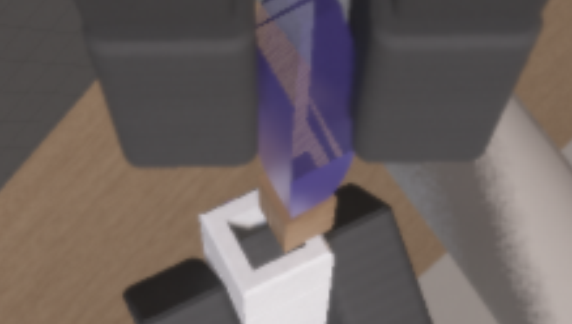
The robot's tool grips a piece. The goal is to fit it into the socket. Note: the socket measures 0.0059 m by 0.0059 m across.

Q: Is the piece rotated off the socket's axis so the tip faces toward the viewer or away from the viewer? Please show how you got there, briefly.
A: If it were straight, the piece would be seen about 22° from end-on
It's seen about 16° from end-on
Its tail end leans 22 - 16 = 6° toward the viewer, so its tip points away from the viewer
So: away
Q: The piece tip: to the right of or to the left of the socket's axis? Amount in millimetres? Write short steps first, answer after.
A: Tip at (295, 218), socket at (266, 233)
Gap along the axis ≈ 0.5 mm
Pushed straight in, it lands at (295, 220)
Its miss has a component of 28.9 px to the right
Scale that way ≈ 10.2 px/mm
Offset = 28.9 / 10.2 = 2.8 mm
So: right, 2.8 mm
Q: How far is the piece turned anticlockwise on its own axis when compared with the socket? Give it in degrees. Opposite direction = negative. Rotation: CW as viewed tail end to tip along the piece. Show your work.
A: Across its tip, its midline runs from (271, 230) to (318, 206)
Matched to the socket, that would run from (271, 230) to (319, 206)
So it's rolled about 2° anticlockwise
So: 2
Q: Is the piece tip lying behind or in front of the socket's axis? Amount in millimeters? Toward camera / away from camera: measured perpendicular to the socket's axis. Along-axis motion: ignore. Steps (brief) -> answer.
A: Tip at (295, 218), socket at (266, 233)
Gap along the axis ≈ 0.5 mm
Pushed straight in, it lands at (295, 220)
Its miss has a component of 13.0 px away from the viewer
Scale that way ≈ 9.49 px/mm
Offset = 13.0 / 9.49 = 1.4 mm
So: behind, 1.4 mm
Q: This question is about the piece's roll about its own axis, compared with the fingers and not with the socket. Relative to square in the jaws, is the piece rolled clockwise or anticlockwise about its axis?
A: anticlockwise
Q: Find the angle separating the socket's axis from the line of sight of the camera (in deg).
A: 22 degrees
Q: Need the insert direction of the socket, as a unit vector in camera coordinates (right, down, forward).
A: [-0.02, 0.31, 0.95]
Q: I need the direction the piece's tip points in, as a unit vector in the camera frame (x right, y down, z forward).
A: [-0.02, 0.21, 0.98]
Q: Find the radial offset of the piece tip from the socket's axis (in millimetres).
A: 3.1 mm
